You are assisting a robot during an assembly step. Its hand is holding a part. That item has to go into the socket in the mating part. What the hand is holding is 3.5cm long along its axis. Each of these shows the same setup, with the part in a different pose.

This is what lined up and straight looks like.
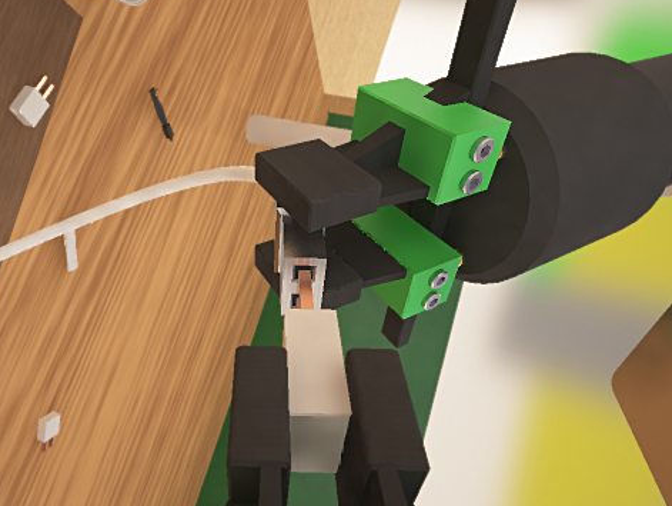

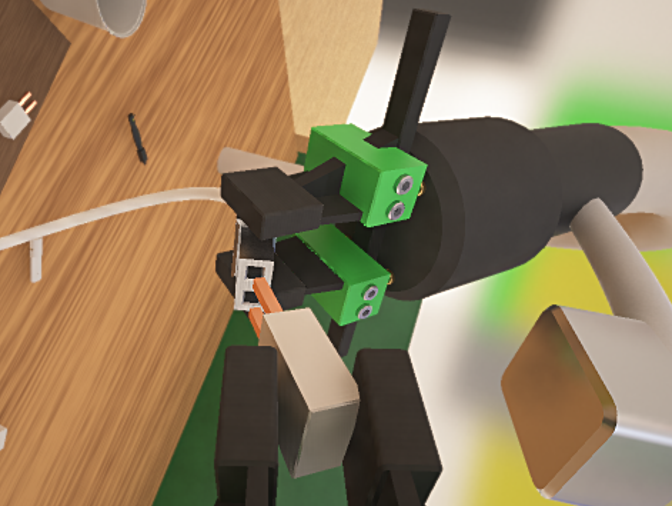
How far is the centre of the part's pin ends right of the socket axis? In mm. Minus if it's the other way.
1
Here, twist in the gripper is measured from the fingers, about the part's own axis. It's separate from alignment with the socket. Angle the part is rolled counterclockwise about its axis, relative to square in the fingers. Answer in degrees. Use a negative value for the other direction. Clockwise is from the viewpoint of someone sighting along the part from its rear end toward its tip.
-6
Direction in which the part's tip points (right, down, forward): [-0.32, -0.54, 0.78]
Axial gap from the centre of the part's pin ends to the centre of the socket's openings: 17 mm

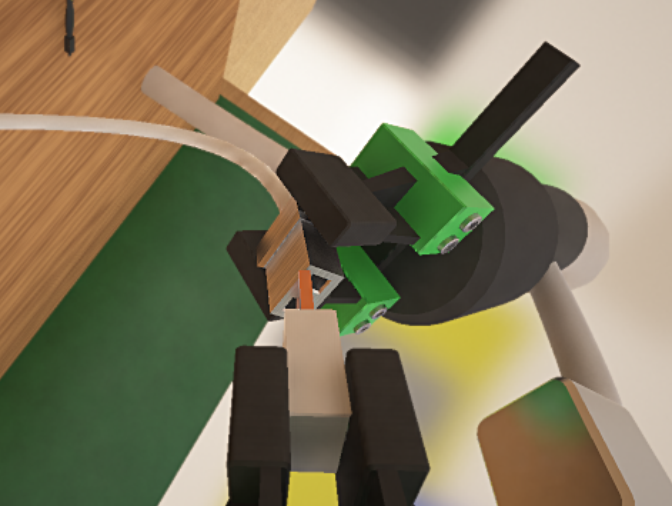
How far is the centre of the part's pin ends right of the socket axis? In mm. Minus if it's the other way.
0
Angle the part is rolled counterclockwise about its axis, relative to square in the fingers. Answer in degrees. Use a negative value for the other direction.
0
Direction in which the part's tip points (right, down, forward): [0.02, -0.61, 0.79]
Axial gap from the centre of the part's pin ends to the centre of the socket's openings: 1 mm

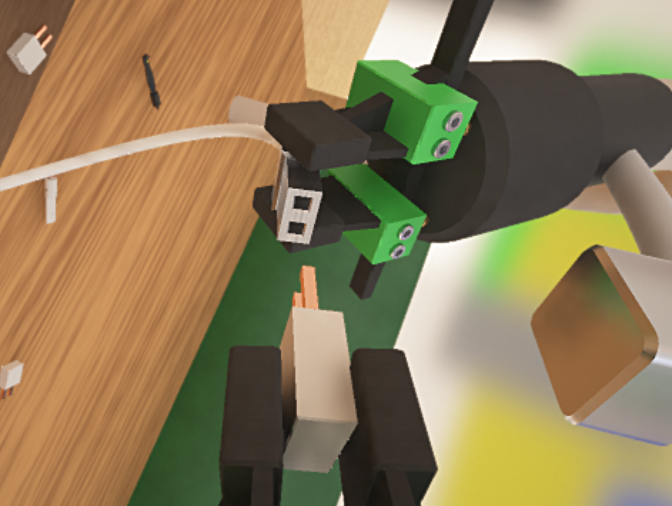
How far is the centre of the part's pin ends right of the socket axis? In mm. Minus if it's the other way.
0
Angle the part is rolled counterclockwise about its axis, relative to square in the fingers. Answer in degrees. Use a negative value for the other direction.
-8
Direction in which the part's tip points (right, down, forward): [0.02, -0.66, 0.75]
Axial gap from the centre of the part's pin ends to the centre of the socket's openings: 27 mm

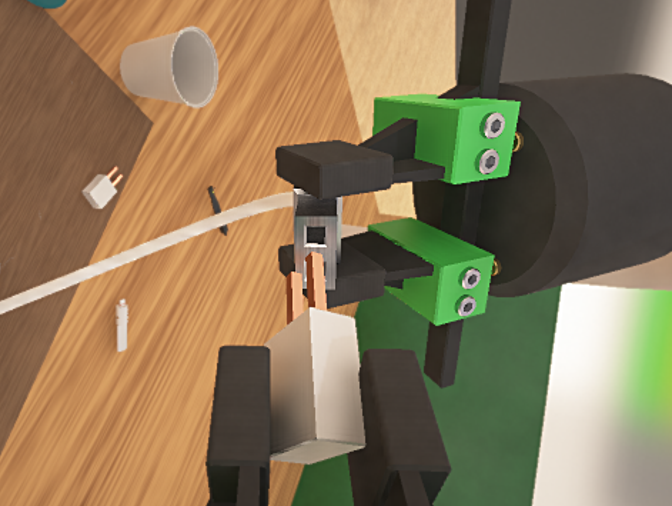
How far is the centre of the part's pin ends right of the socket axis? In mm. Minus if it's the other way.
-2
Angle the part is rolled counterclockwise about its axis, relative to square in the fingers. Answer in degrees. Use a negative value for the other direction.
-25
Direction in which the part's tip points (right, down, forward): [0.02, -0.82, 0.58]
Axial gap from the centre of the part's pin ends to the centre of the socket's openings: 6 mm

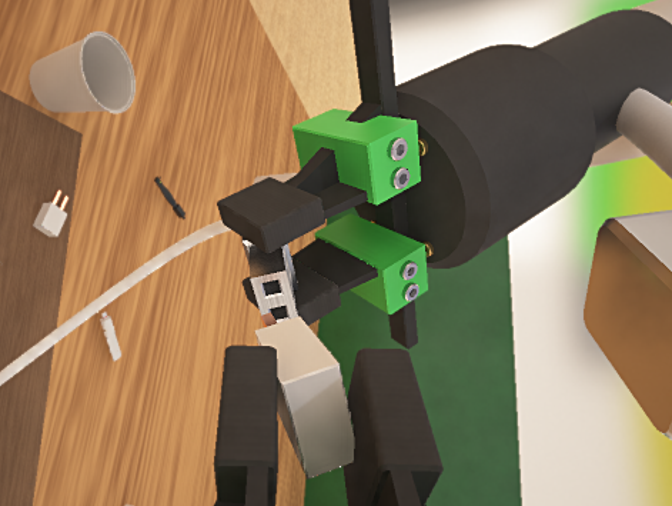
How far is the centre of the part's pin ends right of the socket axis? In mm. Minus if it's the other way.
-2
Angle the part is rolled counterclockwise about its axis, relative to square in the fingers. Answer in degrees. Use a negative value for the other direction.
16
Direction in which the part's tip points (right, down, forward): [-0.19, -0.19, 0.96]
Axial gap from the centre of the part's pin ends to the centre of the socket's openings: 12 mm
